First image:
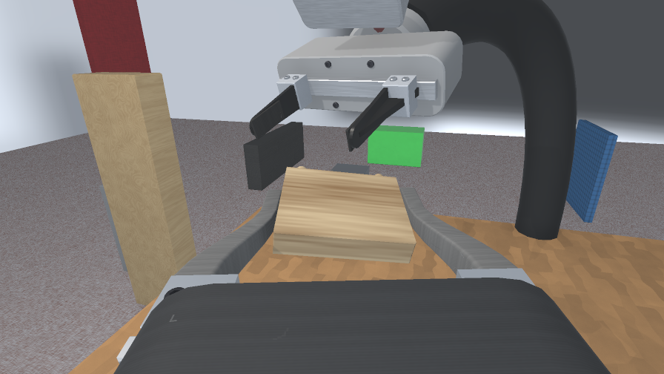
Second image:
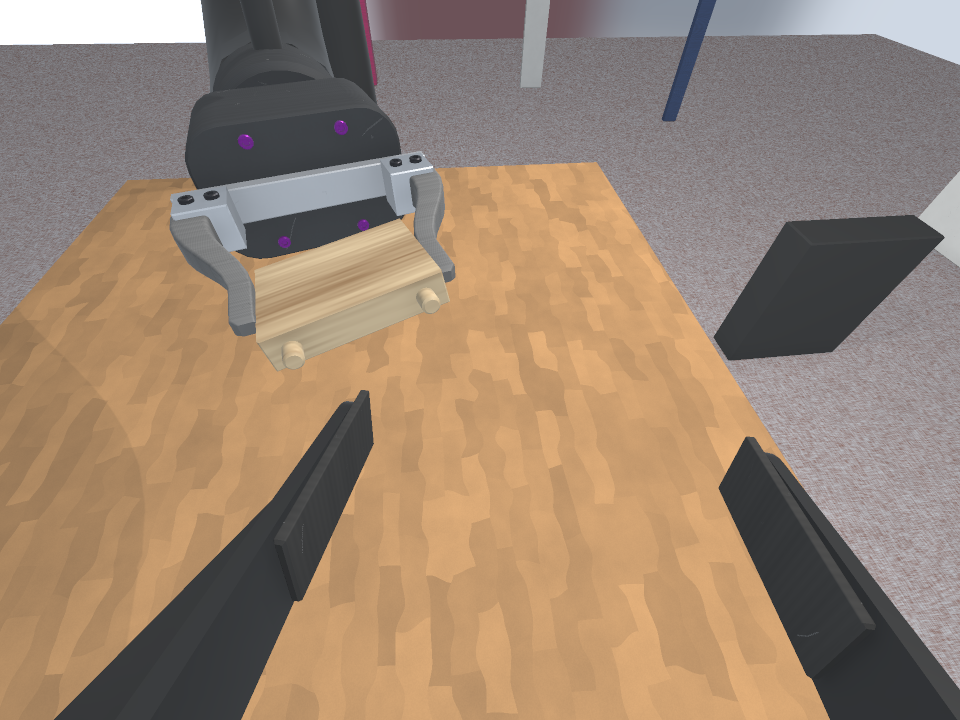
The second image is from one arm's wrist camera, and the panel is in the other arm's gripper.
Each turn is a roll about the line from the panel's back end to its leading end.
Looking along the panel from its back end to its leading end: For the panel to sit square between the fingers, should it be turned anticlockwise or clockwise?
Anticlockwise

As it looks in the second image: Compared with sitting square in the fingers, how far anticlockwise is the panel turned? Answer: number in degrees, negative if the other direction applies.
7
